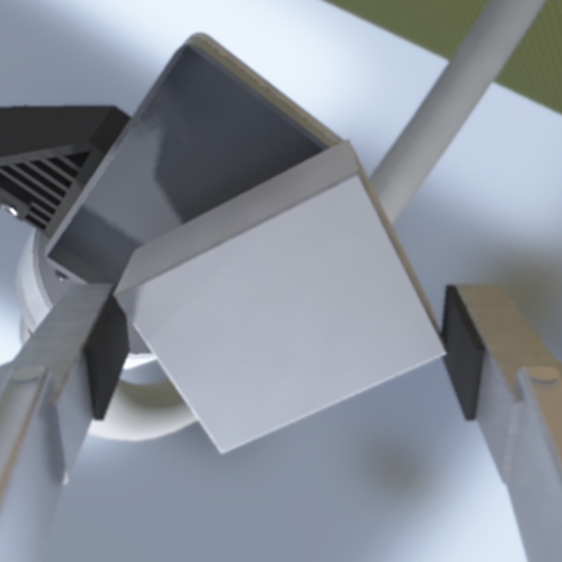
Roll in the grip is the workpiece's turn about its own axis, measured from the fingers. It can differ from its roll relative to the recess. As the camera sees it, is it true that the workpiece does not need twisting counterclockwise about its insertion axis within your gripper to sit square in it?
Yes
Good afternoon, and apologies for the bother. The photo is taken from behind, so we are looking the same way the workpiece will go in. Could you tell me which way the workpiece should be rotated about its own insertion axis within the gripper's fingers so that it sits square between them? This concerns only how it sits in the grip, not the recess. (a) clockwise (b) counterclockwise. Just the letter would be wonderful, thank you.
a
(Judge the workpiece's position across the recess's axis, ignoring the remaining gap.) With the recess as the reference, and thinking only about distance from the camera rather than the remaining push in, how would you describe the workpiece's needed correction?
Closer to the camera
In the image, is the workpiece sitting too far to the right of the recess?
Yes
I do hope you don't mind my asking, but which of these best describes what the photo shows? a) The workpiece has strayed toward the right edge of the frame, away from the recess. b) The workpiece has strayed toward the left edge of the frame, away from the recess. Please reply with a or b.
a
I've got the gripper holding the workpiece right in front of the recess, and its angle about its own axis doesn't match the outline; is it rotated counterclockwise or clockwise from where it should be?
It's rotated 25° clockwise from where it should be.
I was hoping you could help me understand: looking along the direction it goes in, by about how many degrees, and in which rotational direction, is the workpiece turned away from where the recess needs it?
25° clockwise
